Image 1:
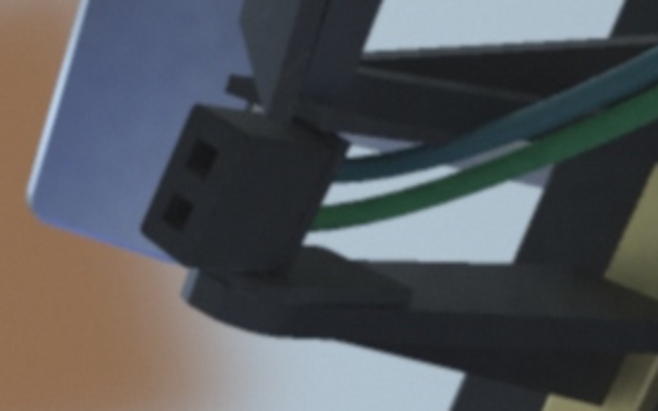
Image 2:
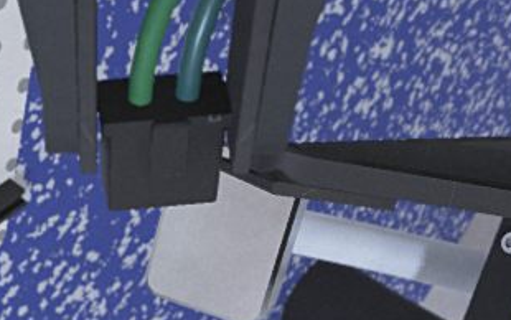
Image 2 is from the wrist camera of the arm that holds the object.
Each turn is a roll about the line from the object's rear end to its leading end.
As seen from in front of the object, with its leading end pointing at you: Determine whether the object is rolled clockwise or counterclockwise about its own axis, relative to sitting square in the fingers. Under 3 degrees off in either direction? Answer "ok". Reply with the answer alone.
clockwise
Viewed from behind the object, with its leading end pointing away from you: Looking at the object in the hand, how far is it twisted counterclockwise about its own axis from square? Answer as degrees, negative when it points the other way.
7
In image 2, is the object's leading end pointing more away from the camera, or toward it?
away
